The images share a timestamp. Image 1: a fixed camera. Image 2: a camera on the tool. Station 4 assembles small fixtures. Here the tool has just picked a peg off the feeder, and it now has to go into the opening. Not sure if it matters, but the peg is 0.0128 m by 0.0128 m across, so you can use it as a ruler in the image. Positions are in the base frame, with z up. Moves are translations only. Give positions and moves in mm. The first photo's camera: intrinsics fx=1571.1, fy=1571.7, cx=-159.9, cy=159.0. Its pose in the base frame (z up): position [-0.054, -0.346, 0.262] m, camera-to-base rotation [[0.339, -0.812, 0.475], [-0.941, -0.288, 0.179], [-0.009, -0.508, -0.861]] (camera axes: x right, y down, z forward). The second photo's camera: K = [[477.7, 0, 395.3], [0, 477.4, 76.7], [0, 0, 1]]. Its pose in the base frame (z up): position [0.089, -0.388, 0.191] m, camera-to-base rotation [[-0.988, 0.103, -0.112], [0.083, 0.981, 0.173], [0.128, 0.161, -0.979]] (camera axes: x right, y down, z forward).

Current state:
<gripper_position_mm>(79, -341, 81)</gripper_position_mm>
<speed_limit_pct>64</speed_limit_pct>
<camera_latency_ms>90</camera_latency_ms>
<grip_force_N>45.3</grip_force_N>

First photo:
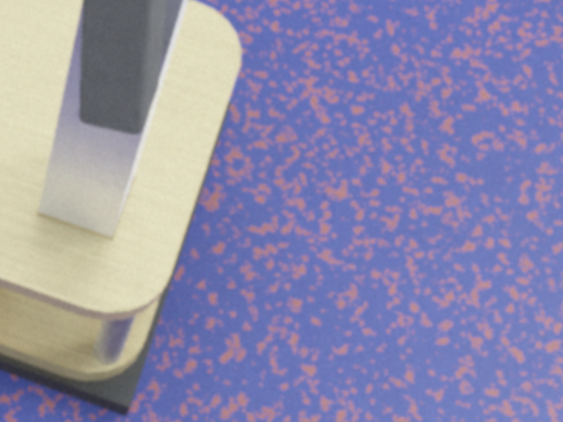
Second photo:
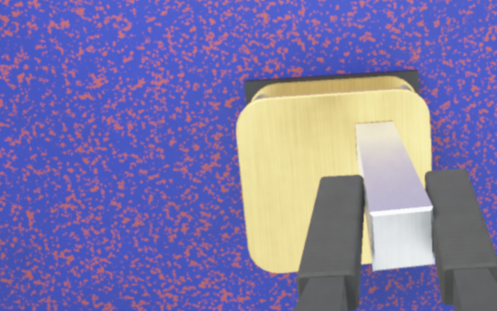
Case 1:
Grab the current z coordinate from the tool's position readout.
81
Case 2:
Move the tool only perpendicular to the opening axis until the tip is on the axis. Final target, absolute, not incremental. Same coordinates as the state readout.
(79, -341, 81)
